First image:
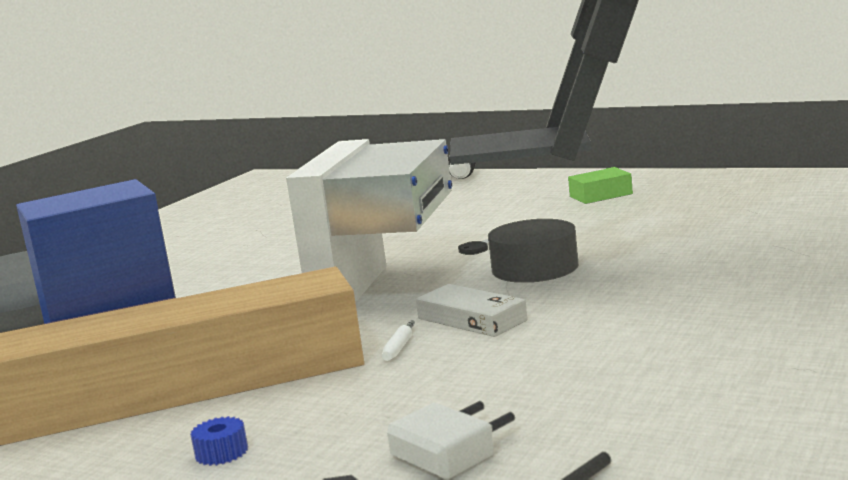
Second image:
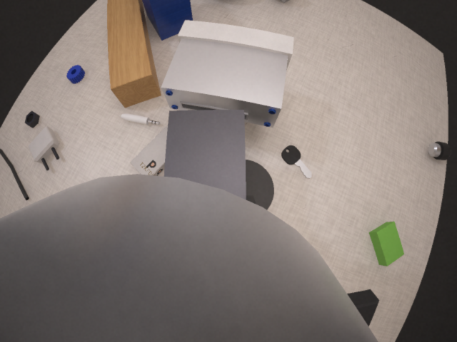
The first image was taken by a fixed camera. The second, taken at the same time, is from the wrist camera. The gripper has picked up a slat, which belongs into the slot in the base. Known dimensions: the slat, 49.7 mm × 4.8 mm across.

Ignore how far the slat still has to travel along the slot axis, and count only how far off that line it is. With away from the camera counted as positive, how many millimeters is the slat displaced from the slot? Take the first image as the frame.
-6.2 mm
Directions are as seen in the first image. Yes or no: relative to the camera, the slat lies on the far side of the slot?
No
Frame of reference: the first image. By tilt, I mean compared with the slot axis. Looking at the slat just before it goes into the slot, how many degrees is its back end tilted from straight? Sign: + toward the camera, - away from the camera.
-12°
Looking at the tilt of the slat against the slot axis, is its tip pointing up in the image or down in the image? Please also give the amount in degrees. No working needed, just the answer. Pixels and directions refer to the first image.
Down, 2°
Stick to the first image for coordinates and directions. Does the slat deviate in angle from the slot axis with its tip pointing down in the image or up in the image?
Down
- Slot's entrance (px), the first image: (433, 193)
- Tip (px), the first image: (450, 151)
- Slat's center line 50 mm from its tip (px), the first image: (537, 142)
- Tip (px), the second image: (206, 111)
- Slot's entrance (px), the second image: (213, 111)
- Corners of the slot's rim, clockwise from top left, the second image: (181, 103), (246, 115), (245, 119), (182, 107)
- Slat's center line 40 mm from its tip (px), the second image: (204, 169)
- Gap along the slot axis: 13.5 mm
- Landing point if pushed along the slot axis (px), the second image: (211, 94)
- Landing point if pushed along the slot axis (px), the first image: (428, 152)
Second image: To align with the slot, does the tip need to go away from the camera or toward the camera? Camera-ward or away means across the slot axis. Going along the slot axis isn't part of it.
Away
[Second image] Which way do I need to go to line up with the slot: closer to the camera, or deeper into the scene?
Deeper into the scene.
